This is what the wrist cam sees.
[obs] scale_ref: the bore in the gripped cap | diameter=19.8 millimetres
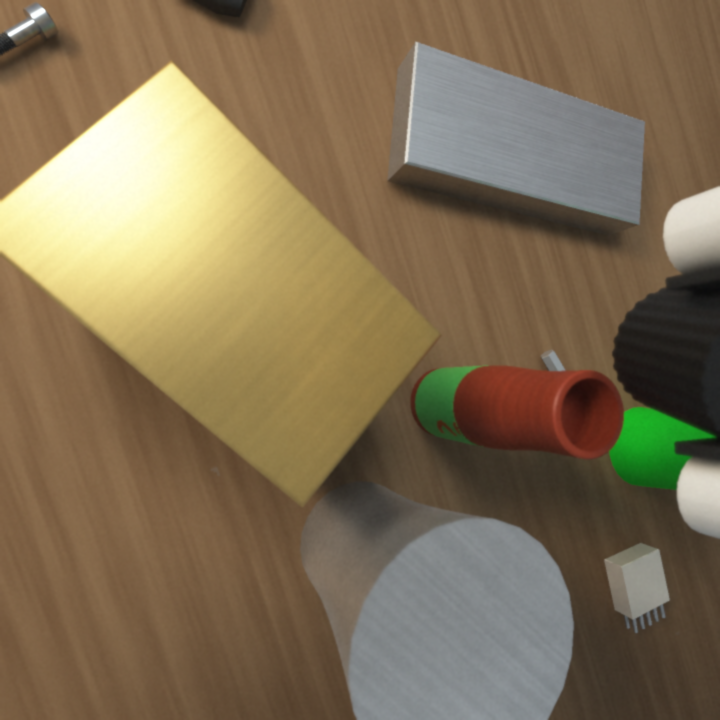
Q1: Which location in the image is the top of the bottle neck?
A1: (590, 414)

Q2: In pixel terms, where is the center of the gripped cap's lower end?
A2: (674, 348)

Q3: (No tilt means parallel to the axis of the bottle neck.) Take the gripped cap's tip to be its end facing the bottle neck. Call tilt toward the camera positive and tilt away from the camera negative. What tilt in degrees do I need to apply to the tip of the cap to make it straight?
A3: +16°

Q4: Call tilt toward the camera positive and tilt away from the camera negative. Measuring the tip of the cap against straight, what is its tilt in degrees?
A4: -16°

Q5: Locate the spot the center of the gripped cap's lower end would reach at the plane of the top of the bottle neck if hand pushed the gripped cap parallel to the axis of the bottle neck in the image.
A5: (622, 352)

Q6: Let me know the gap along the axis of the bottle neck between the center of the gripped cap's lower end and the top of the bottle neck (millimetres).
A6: 12.2

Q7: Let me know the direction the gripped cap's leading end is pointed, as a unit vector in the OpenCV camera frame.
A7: [-0.04, -0.17, 0.98]

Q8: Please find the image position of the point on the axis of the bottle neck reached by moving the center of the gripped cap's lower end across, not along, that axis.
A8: (640, 418)

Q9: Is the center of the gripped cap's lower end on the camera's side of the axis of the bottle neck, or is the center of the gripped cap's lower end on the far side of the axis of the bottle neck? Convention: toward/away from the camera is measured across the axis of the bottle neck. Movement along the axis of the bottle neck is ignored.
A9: far side

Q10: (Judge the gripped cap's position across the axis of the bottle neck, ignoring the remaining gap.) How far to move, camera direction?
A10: 8.8 mm toward the camera.
